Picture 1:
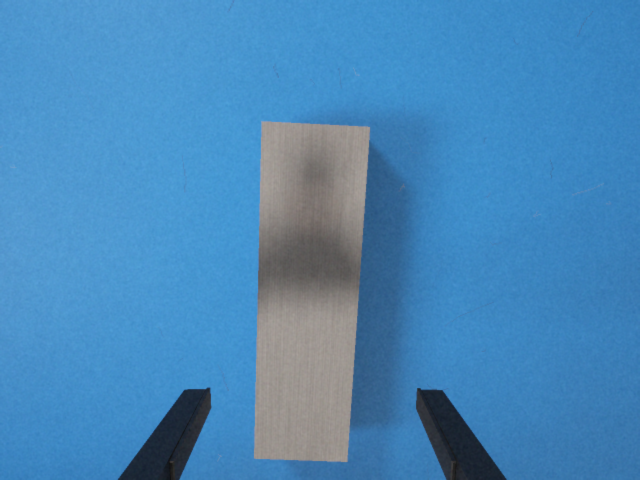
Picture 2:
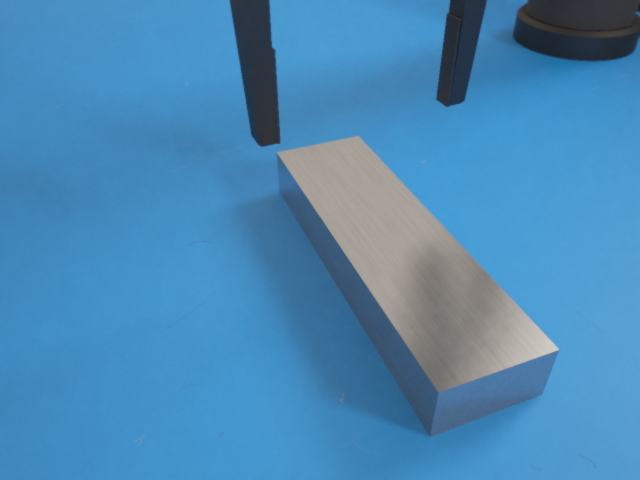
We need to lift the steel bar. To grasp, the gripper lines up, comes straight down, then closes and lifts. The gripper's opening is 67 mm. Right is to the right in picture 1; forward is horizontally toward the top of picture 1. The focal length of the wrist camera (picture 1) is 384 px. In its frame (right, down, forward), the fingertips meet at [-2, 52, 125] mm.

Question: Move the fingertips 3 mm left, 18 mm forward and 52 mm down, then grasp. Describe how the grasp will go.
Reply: It's held firmly, and lifts cleanly.

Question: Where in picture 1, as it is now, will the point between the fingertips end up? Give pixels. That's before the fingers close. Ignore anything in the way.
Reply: [308, 296]

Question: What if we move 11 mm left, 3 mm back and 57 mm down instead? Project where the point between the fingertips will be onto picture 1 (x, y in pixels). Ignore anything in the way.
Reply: [292, 335]

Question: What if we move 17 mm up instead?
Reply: [313, 432]

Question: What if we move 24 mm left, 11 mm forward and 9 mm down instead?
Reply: [245, 354]
